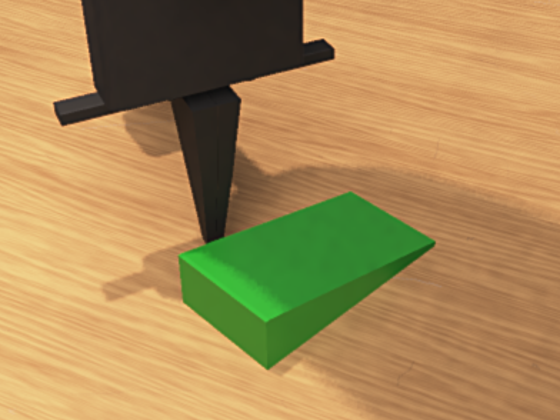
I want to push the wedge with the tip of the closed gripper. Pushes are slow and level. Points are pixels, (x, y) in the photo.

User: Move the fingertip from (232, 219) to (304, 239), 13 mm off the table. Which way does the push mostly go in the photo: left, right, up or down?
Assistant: right

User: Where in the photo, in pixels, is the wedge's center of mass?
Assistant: (290, 273)

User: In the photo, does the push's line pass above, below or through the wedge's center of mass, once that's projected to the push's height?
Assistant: Above it

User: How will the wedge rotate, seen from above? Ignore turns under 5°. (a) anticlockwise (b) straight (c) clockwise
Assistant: c
